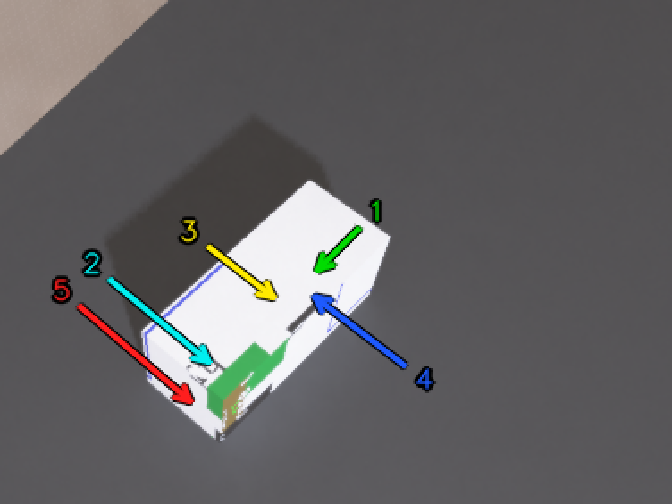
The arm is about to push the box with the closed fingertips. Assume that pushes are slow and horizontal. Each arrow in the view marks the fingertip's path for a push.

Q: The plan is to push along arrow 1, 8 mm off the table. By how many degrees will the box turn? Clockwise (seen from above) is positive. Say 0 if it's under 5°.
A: 0
